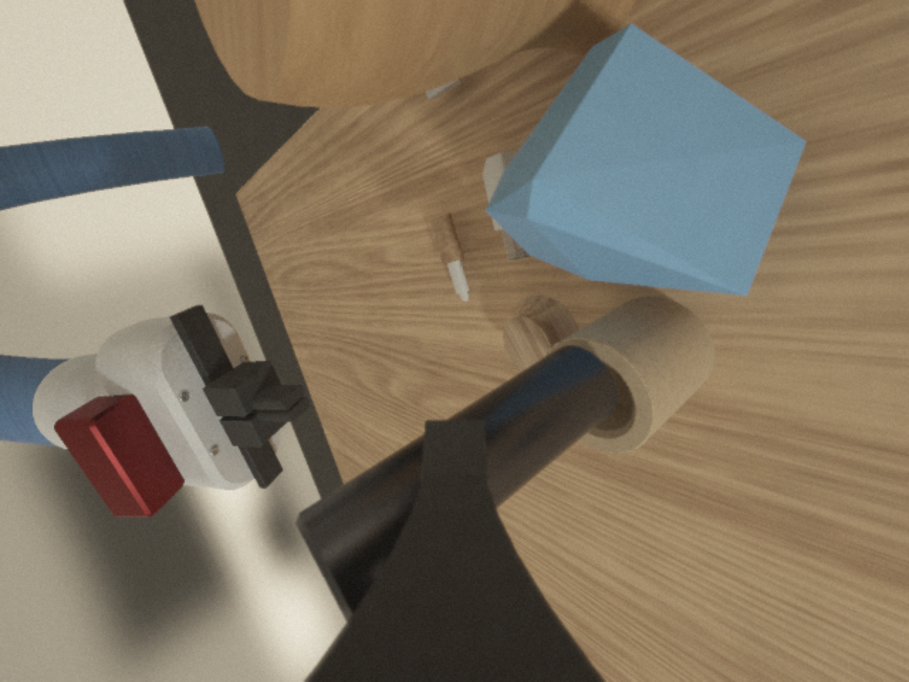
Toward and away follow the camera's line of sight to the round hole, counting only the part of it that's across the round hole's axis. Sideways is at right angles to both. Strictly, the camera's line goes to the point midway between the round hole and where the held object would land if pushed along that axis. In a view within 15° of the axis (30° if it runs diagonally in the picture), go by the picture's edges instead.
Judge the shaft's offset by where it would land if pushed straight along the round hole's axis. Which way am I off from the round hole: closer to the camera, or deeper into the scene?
Closer to the camera.
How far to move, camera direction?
5.0 mm away from the camera.
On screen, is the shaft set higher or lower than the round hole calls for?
higher
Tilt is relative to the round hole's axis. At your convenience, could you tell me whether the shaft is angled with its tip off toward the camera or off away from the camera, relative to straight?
Toward
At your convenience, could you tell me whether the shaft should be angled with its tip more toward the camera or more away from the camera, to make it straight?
Away
